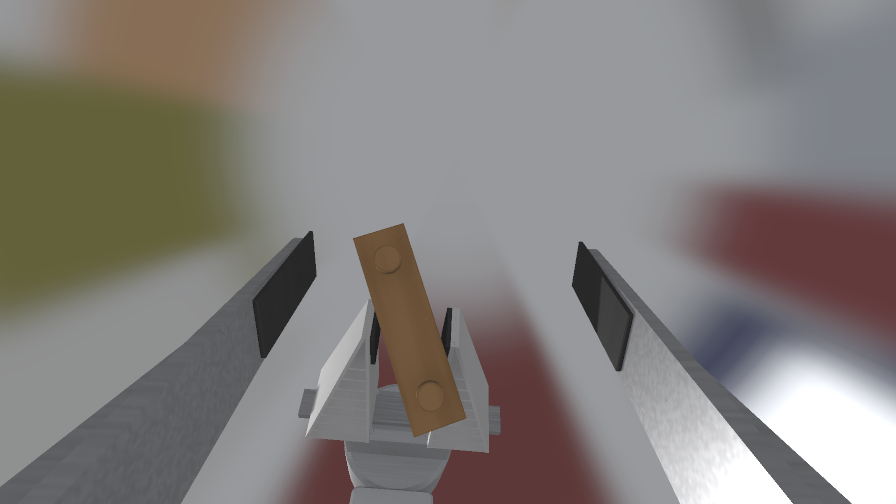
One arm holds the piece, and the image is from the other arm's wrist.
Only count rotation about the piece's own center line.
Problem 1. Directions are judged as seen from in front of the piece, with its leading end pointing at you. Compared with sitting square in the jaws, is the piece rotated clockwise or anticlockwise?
Anticlockwise
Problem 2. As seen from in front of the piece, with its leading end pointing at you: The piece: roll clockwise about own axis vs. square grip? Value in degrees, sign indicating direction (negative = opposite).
-24.0
